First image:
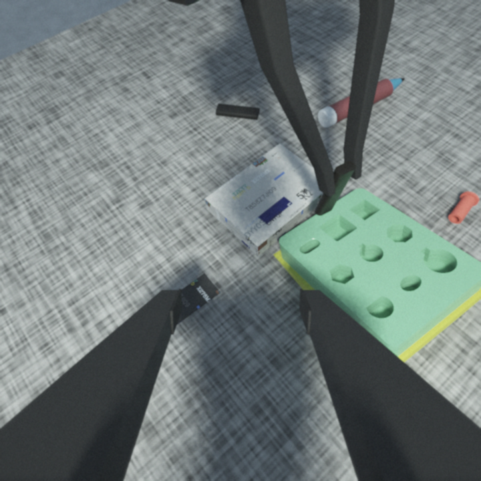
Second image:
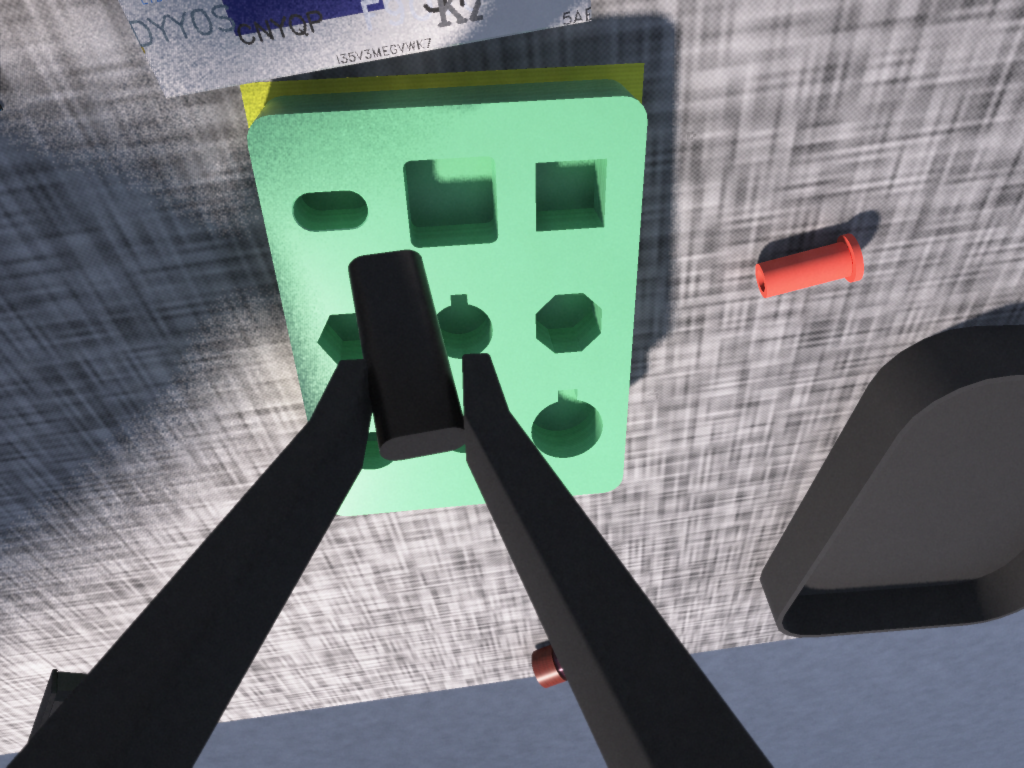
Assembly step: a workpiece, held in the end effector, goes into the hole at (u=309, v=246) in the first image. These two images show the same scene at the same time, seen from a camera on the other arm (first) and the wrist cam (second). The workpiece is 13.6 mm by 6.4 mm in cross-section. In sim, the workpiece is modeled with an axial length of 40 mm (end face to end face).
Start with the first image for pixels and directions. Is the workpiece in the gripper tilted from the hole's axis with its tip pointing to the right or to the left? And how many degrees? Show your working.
Tip at (323, 209)
30 mm back along its center line: (339, 179)
If it were straight, that would be at (322, 172)
The difference has a component of 16.6 px to the right
At about 1.77 px/mm, that's 16.6 / 1.77 = 9.4 mm
Its rear end leans asin(9.4 / 30) = 18° that way, so its tip points to the left
Answer: 18° left

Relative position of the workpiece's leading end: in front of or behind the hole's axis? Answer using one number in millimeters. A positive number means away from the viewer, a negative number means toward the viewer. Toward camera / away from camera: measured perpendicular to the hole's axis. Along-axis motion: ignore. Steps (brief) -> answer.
The first image: tip at (323, 209), hole at (309, 246)
The second image: tip at (385, 265), hole at (330, 211)
Let g be the gap along the axis, d the offset away from the first image's camera, and s the offset to the right in the first image
s ≈ 10.3 mm
In the first image it looks 22.8 mm out along the axis: 0.65 g + 0.76 d - 0.02 s = 22.8
In the second image it looks 6.4 mm out along the axis: 0.36 g - 0.9 d + 0.25 s = 6.4
Solving: g = 27.5 mm, d = 6.8 mm
Answer: 6.8

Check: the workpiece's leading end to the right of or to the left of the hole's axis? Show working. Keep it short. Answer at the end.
Tip at (323, 209), hole at (309, 246)
Gap along the axis ≈ 27.5 mm
Pushed straight in, it lands at (324, 237)
Its miss has a component of 15.2 px to the right
Scale that way ≈ 1.47 px/mm
Offset = 15.2 / 1.47 = 10.3 mm
Answer: Right

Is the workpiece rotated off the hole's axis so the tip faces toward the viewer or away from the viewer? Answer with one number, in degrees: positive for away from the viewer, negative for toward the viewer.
10
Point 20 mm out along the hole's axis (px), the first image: (308, 226)
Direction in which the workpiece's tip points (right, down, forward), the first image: [-0.12, 0.51, 0.85]
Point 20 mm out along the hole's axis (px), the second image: (320, 248)
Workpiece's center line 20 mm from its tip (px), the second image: (403, 346)
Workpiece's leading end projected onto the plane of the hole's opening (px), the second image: (390, 212)
